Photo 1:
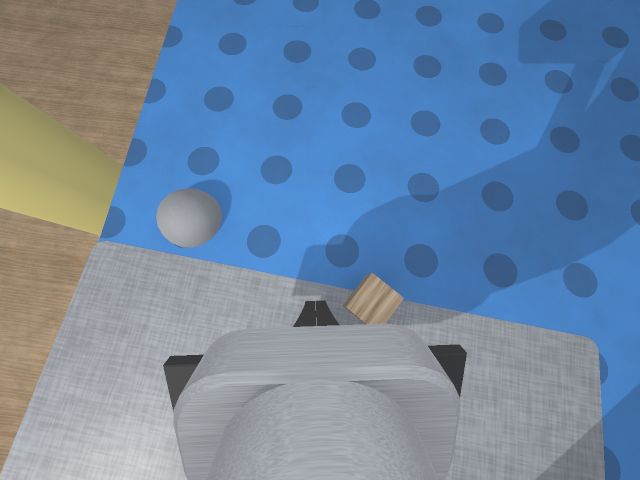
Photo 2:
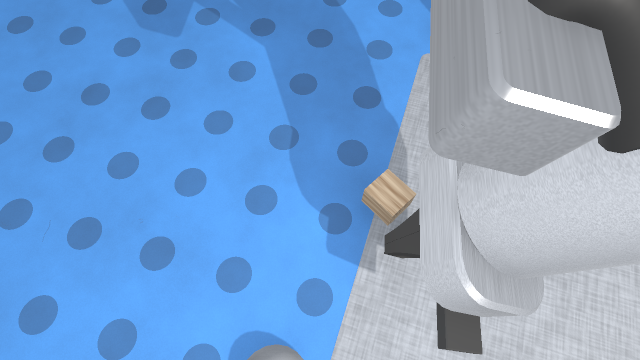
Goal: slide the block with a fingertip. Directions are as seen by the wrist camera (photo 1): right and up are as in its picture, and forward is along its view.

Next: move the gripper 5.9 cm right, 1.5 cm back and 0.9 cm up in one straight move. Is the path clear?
No.

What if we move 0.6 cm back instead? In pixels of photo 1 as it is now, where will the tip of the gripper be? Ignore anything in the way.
(315, 313)

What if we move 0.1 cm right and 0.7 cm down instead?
(317, 321)

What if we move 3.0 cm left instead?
(265, 310)

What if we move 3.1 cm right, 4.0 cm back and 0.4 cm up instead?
(384, 326)
